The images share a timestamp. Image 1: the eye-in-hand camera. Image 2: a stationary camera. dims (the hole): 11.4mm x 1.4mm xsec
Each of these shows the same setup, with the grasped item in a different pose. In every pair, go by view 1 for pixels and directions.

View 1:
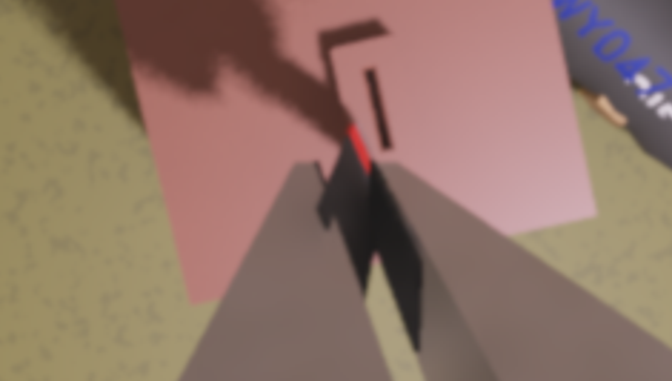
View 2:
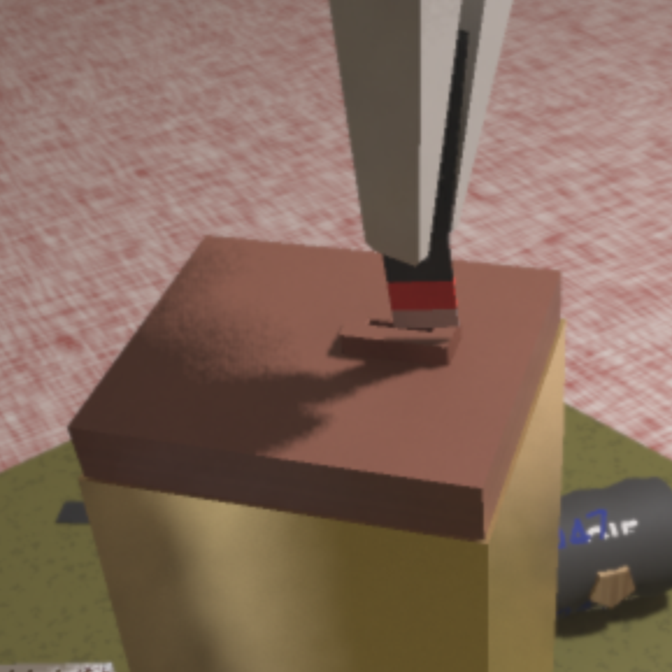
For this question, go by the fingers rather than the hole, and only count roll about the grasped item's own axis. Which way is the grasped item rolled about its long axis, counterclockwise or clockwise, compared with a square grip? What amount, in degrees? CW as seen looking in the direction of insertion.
24° counterclockwise

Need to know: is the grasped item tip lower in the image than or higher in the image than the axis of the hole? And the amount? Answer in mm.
6.0 mm lower

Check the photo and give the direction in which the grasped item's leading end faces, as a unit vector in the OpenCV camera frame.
[0.18, -0.14, 0.97]

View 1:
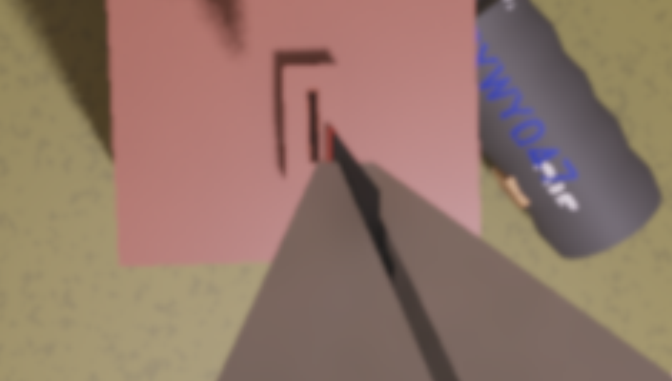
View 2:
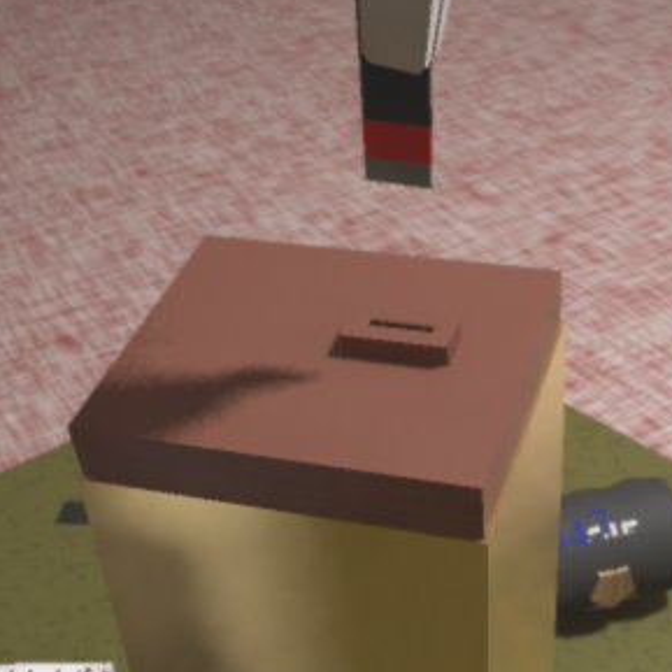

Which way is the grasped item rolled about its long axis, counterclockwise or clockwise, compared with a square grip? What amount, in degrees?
0°

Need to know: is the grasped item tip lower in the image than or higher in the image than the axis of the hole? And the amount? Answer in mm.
2.1 mm lower

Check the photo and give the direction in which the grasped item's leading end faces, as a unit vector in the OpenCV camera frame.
[-0.01, -0.09, 1.00]
